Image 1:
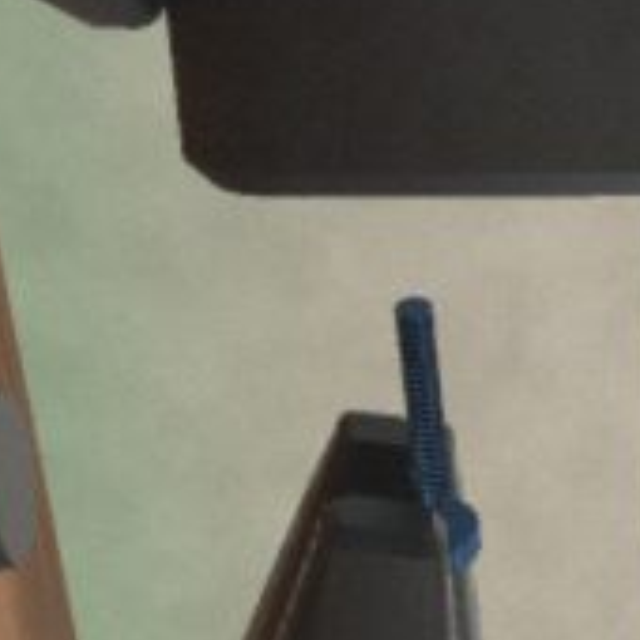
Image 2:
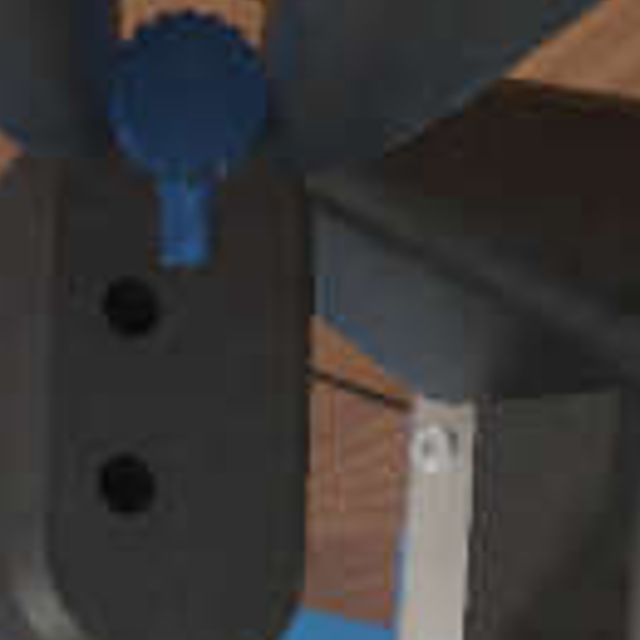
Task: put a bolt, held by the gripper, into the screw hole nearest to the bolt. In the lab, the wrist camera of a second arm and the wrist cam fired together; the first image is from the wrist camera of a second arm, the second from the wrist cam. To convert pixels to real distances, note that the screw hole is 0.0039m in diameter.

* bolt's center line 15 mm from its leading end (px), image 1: [430, 462]
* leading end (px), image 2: [185, 243]
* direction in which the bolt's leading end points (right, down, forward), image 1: [0.00, -0.75, -0.66]
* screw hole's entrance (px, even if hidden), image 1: [424, 166]
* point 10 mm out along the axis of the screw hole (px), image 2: [184, 267]
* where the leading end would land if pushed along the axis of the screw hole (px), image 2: [132, 286]
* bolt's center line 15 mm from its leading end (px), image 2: [187, 157]

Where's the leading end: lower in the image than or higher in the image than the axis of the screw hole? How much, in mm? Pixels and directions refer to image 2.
1.3 mm higher

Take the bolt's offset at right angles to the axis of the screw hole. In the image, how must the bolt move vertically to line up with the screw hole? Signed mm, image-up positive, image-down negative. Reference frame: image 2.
-1.3 mm

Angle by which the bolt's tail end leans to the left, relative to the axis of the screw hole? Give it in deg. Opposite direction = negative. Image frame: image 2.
18

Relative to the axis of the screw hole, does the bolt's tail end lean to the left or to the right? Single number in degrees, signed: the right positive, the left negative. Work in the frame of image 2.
-18
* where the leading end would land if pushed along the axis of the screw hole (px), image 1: [405, 166]
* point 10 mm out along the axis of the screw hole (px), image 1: [431, 303]
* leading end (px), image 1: [413, 306]
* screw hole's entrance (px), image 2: [132, 307]

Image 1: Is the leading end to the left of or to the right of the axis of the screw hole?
left

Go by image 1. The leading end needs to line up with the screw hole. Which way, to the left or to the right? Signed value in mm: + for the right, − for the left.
1.3
